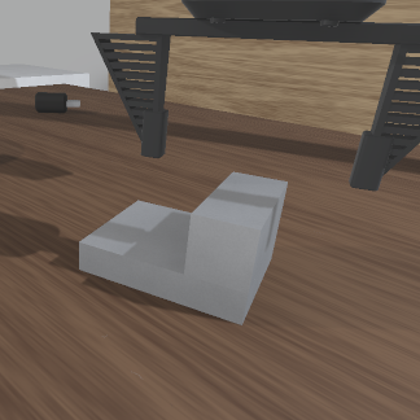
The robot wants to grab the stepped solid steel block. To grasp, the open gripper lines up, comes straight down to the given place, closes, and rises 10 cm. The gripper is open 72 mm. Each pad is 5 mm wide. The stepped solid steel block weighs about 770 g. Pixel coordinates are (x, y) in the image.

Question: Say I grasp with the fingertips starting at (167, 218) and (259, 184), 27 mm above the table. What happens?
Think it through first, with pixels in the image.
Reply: Way in: clear.
The fingers overlap it by 13 mm from their tips.
They meet a corner or a slope.
That's too steep for friction to hold.
Answer: It slips out as the fingers close.
